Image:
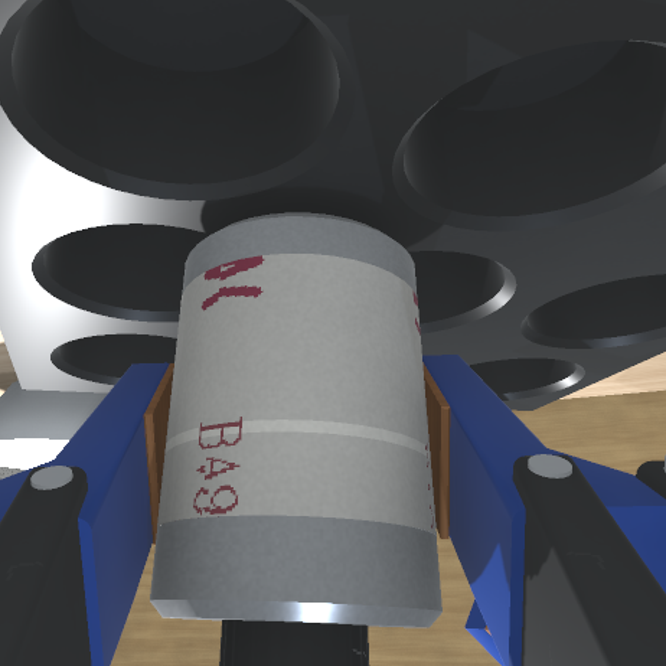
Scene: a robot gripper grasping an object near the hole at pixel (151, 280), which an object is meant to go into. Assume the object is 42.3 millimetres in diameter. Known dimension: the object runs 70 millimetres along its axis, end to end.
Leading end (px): (299, 267)
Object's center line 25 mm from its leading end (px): (297, 398)
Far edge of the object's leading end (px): (289, 309)
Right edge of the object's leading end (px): (400, 273)
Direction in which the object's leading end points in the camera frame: [0.03, -0.87, 0.49]
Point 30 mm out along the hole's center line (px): (141, 424)
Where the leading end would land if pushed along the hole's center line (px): (298, 245)
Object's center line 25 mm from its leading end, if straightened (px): (304, 399)
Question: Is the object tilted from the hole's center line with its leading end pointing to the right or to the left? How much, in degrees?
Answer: Right, 3.0 deg
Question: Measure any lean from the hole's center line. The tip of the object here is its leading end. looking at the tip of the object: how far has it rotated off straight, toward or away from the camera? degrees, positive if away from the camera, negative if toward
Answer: +1.7°
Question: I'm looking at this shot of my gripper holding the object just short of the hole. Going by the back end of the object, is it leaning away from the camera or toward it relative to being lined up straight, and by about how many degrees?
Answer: Toward the camera, 1.7°
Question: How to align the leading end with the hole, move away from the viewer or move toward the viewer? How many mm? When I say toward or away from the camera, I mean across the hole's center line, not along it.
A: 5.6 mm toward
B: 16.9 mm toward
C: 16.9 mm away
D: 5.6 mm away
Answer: C
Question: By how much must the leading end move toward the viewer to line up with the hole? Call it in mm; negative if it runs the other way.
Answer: -16.9
